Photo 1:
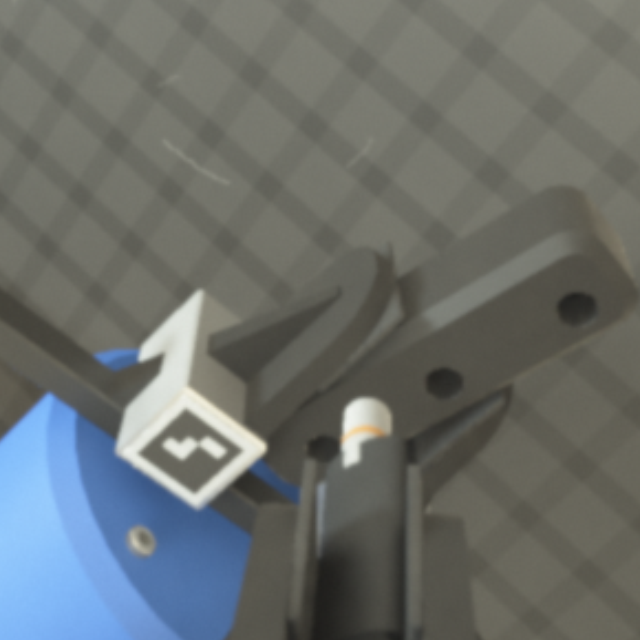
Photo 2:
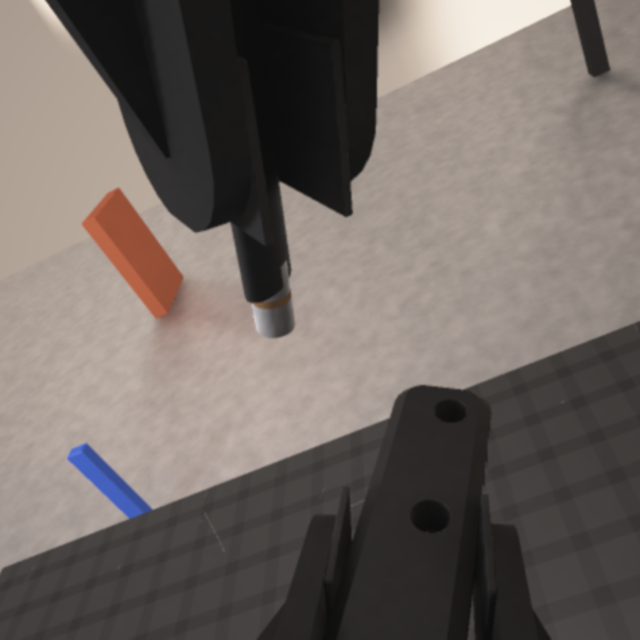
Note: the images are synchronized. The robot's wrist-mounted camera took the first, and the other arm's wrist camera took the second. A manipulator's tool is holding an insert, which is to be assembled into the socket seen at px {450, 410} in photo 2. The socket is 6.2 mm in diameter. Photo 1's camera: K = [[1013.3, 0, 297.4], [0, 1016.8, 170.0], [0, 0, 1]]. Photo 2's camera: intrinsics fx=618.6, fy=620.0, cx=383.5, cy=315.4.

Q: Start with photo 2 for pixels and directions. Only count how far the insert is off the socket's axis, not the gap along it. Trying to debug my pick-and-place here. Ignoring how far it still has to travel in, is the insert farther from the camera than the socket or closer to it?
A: Closer

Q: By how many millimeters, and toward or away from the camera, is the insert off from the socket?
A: 13.5 mm toward the camera.

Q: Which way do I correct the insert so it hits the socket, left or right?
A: right
